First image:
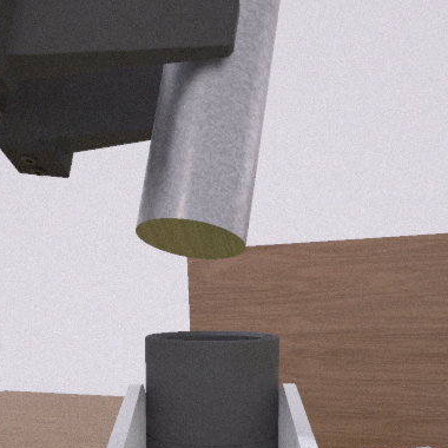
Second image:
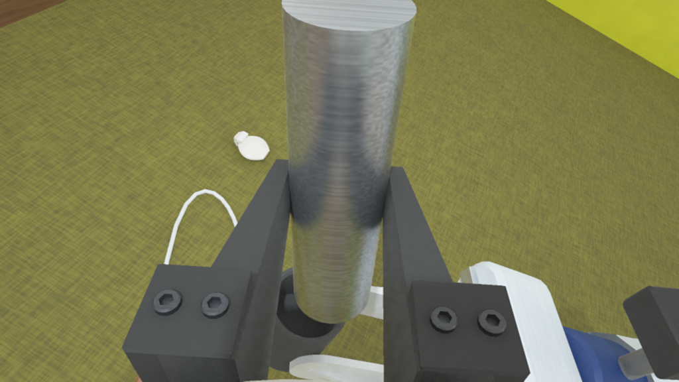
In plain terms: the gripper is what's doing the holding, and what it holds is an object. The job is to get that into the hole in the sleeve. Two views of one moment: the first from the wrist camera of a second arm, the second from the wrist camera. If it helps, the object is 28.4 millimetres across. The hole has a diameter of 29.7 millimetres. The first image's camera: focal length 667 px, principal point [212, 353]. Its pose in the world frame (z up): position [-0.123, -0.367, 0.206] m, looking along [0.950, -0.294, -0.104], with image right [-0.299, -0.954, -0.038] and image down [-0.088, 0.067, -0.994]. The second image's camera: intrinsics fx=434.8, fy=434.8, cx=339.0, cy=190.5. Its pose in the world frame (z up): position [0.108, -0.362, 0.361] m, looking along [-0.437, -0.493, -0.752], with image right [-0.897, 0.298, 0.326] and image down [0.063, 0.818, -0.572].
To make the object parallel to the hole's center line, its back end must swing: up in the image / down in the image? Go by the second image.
Down
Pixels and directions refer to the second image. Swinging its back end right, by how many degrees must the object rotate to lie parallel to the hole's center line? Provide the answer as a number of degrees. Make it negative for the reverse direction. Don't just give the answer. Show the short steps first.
Leading end at [331, 289]
50 mm back along its center line: [337, 191]
If it were straight, that would be at [386, 213]
The difference has a component of 45.8 px left
At about 3.26 px/mm, that's 45.8 / 3.26 = 14.0 mm
Its back end leans asin(14.0 / 50) = 16° that way, so its leading end points right
Answer: 16
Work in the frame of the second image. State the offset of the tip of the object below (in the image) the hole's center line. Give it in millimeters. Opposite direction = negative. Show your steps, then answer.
Leading end at [331, 289], hole at [309, 302]
Gap along the axis ≈ 24.5 mm
Pushed straight in, it lands at [313, 315]
Its miss has a component of 12.2 px down in the image
Scale that way ≈ 2.26 px/mm
Offset = 12.2 / 2.26 = 5.4 mm
Answer: 5.4
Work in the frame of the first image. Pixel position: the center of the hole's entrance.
[212, 335]
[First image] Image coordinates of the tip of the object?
[190, 240]
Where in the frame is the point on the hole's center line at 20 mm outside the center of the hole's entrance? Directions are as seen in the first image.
[212, 258]
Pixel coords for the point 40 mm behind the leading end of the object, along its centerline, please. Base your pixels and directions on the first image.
[212, 97]
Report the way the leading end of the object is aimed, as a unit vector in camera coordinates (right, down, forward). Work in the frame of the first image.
[-0.14, 0.97, -0.17]
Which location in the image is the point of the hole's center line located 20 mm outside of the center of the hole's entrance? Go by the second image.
[323, 280]
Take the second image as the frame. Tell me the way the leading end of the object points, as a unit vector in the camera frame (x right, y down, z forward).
[-0.05, 0.73, 0.68]
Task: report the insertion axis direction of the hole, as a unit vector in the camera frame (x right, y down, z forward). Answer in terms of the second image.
[-0.33, 0.60, 0.73]
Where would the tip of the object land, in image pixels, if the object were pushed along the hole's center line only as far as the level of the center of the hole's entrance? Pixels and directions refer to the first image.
[191, 336]
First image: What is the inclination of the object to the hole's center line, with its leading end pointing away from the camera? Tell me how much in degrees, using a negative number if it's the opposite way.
-16
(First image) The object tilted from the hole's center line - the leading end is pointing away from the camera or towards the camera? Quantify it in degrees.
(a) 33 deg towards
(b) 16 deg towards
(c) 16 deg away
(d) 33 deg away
b
